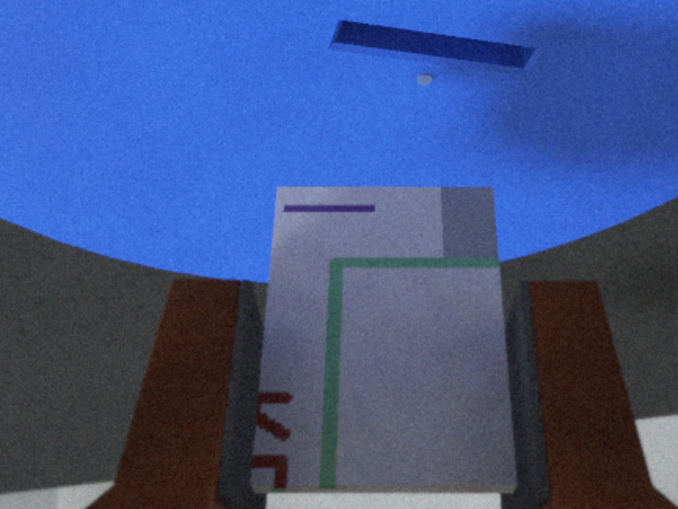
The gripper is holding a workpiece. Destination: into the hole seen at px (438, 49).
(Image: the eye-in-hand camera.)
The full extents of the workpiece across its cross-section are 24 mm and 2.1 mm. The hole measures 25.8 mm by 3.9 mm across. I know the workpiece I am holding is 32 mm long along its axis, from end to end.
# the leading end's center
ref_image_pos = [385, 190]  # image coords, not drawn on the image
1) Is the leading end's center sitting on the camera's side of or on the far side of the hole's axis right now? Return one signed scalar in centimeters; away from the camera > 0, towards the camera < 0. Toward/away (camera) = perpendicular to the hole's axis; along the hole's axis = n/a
0.0
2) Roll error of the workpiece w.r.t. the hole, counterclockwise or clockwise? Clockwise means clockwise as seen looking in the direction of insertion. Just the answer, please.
Counterclockwise
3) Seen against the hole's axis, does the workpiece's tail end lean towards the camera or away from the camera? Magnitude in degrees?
2 degrees away
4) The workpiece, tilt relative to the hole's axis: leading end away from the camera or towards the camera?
Towards
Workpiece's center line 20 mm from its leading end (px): [384, 362]
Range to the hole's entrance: 11.3 cm
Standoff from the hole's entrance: 2.0 cm
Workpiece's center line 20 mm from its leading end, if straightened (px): [405, 358]
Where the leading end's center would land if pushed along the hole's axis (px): [369, 59]
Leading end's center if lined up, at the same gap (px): [462, 178]
